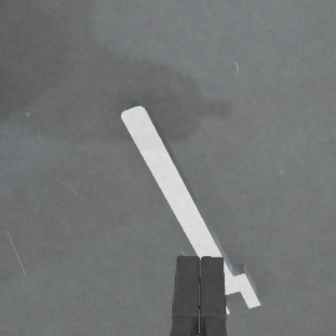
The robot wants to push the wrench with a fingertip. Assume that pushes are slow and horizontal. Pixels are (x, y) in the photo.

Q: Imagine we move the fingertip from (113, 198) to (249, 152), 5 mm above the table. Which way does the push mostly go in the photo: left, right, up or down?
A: right

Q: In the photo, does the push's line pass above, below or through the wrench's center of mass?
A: Above it

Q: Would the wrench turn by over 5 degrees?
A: Yes
